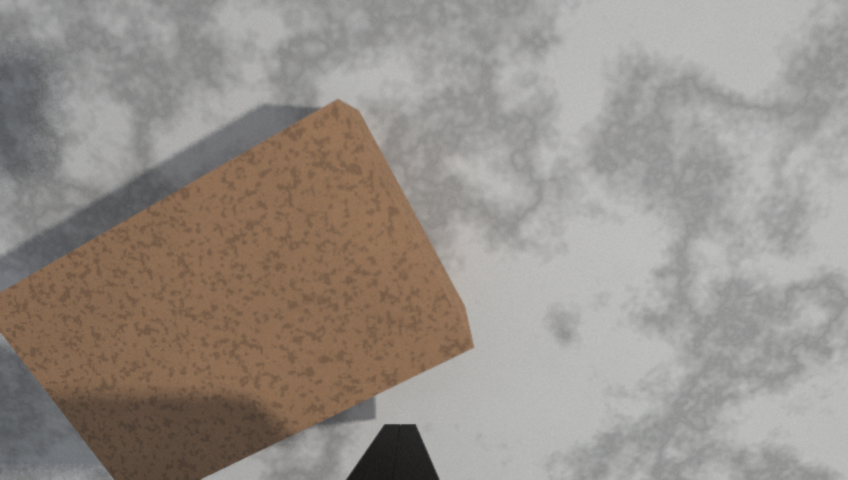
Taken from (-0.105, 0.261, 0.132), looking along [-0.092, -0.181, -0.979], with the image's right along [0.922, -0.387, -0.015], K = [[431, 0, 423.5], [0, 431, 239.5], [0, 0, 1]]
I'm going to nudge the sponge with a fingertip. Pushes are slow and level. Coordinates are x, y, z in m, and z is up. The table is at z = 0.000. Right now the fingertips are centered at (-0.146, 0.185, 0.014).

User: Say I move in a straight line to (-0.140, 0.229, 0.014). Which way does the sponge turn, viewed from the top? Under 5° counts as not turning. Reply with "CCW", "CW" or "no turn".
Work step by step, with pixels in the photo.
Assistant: The push goes from (400, 433) to (358, 304).
In the photo, it goes mostly up.
The center of mass is at (250, 305).
The push's line passes right of the center of mass.
Pushing up, right of the center of mass, turns it counterclockwise.
Answer: CCW

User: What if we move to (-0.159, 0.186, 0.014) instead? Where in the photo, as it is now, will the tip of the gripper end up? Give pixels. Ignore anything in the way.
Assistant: (361, 446)
